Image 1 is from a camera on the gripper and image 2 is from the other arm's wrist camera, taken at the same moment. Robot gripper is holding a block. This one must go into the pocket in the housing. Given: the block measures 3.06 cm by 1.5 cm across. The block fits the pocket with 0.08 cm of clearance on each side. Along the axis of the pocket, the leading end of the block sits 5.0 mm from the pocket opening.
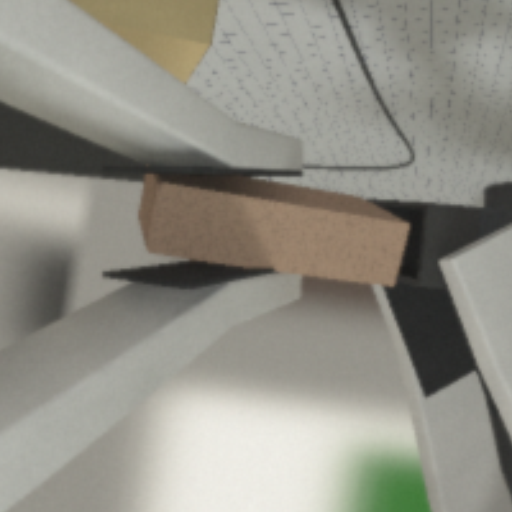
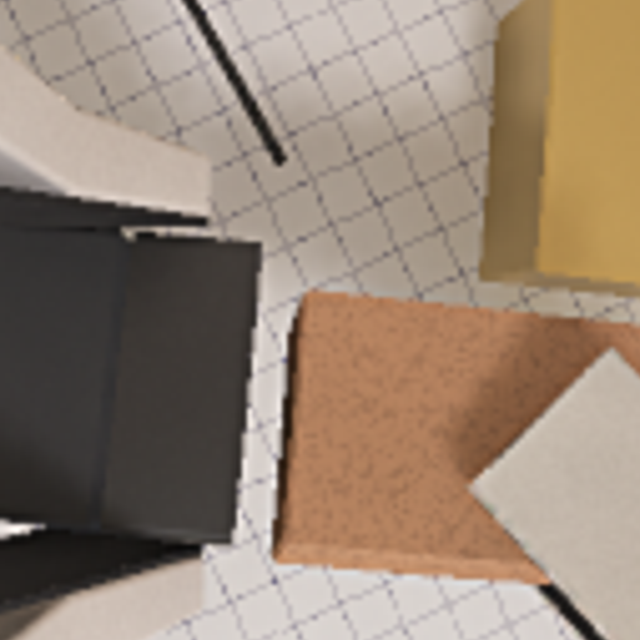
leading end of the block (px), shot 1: (377, 238)
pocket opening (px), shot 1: (389, 238)
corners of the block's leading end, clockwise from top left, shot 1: (361, 199), (409, 226), (395, 283), (350, 248)
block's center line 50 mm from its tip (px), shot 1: (179, 207)
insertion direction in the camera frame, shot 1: [0.97, 0.09, 0.22]
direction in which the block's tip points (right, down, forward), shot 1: [0.96, 0.16, 0.22]
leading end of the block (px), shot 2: (286, 428)
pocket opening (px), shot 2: (247, 400)
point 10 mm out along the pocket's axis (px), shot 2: (329, 408)
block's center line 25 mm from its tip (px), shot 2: (485, 447)
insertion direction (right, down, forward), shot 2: [-0.99, -0.09, 0.14]
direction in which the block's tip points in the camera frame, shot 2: [-0.99, -0.10, 0.07]
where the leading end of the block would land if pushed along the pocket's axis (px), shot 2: (245, 424)
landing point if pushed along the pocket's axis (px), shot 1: (395, 239)
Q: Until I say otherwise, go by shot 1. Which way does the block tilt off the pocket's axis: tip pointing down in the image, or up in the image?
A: down
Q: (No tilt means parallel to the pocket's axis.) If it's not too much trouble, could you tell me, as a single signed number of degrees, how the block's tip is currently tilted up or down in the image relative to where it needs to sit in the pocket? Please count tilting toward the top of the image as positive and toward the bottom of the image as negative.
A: -4.5°
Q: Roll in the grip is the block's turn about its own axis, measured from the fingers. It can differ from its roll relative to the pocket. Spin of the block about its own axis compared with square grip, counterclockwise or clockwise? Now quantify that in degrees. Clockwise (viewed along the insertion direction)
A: clockwise, 10.6°
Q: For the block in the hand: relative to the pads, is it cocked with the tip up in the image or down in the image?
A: down
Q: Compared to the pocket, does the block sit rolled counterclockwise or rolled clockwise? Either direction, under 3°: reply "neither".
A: clockwise
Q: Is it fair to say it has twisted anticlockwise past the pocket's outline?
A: No
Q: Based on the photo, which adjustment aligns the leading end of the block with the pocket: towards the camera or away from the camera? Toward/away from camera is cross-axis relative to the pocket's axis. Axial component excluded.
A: away
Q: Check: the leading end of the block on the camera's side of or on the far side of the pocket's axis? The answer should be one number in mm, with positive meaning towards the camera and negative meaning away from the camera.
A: 2.9
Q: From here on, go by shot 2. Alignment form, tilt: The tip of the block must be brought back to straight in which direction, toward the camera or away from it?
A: The tip must be brought back 4.5° away from the camera.
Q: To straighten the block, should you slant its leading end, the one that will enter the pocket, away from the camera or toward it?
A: away
